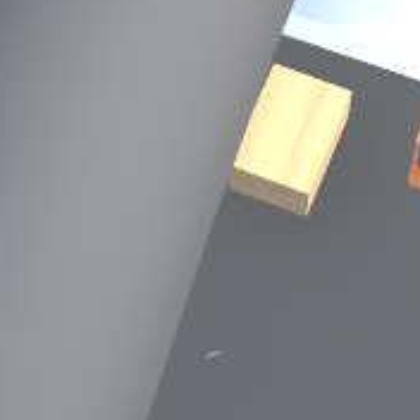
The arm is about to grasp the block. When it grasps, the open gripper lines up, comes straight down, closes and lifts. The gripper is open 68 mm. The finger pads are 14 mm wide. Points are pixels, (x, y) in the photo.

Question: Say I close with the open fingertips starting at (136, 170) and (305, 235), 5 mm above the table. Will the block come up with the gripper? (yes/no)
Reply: no
